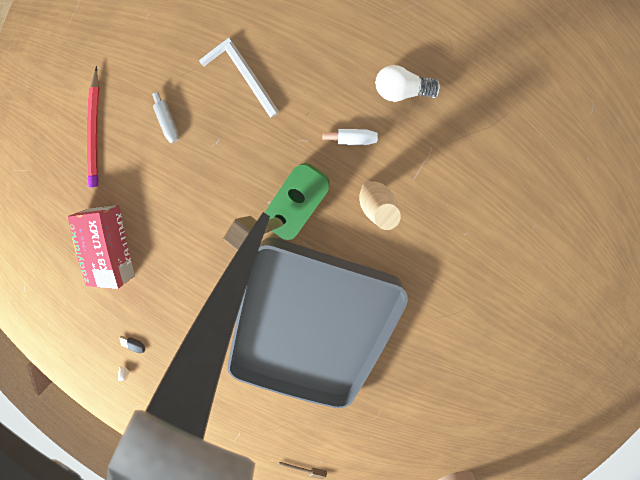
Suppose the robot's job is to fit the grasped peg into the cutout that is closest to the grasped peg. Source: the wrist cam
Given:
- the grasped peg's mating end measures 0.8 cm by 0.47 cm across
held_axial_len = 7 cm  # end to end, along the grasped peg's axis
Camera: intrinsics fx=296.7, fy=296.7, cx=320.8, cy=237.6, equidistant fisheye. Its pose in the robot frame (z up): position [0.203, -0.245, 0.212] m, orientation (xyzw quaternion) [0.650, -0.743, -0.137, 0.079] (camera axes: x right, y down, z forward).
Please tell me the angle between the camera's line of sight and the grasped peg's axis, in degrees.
16°
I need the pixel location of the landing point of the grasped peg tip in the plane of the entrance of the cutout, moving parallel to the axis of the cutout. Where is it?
(280, 219)
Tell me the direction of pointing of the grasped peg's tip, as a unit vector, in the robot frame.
[-0.17, -0.03, -0.99]
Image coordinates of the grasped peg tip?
(278, 221)
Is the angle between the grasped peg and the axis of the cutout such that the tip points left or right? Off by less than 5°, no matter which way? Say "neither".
neither
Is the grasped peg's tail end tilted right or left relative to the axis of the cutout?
left
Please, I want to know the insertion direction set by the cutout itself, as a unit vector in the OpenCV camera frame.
[0.06, -0.31, 0.95]
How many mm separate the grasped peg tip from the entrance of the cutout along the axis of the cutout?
7.4 mm
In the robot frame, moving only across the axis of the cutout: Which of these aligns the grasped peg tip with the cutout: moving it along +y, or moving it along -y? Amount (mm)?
-y, 0.1 mm
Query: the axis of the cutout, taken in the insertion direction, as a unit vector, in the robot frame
[0.00, 0.00, -1.00]
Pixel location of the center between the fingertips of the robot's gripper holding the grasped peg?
(255, 231)
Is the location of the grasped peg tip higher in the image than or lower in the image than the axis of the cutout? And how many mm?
higher, 0.1 mm
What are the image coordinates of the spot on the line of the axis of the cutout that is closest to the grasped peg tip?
(278, 222)
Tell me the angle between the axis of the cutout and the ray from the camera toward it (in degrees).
18°
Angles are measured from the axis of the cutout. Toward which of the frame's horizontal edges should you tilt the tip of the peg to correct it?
Toward the top edge
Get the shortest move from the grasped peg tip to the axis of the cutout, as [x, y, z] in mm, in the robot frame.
[-0.1, -0.1, 0.0]
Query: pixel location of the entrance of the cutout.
(280, 219)
